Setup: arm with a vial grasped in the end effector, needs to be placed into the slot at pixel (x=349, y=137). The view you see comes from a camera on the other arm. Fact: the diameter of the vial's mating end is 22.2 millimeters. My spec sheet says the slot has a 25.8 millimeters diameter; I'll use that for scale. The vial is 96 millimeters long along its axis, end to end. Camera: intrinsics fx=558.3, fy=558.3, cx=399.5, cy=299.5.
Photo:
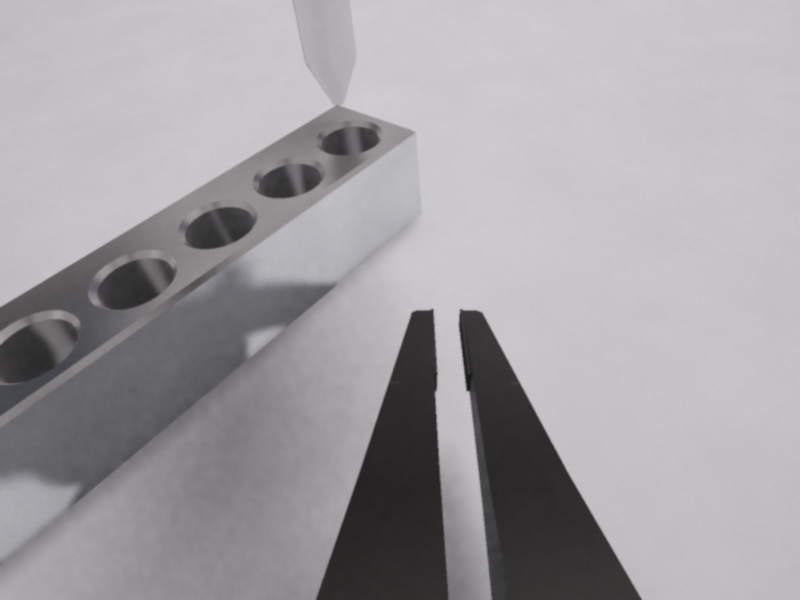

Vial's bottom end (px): (338, 102)
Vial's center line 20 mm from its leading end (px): (330, 57)
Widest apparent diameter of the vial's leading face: 12 px
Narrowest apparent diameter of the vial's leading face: 6 px
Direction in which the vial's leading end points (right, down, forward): [0.08, 0.69, 0.71]
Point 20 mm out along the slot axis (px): (342, 93)
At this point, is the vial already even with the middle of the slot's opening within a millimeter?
No
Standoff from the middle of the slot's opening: 8.9 mm
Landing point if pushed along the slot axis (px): (341, 120)
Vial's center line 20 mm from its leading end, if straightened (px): (330, 57)
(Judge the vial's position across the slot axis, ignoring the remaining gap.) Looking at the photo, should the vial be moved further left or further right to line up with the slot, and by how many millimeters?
Further right, 2.3 mm
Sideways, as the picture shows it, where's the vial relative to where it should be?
Too far left
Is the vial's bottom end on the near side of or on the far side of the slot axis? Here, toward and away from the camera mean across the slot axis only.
Far side
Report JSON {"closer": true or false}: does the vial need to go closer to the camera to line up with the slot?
{"closer": true}
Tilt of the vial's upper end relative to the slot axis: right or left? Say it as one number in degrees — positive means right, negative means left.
0.0
